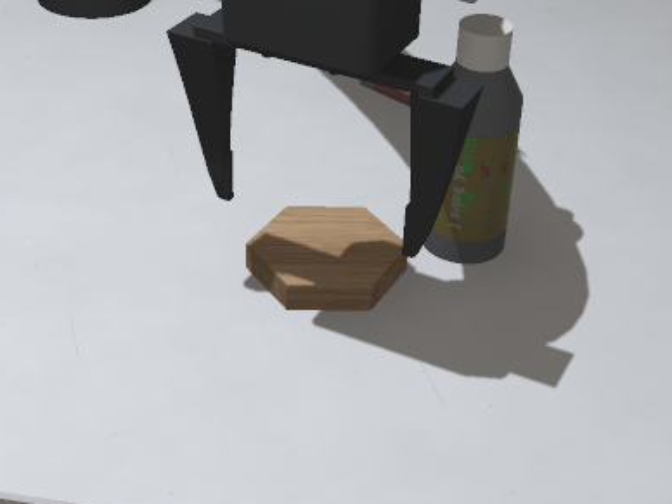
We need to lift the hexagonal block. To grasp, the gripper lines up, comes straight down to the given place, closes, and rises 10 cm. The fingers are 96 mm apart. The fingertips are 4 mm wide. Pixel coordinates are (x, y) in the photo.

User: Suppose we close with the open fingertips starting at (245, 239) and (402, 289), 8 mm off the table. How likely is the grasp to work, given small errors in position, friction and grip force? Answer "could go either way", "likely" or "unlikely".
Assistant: likely
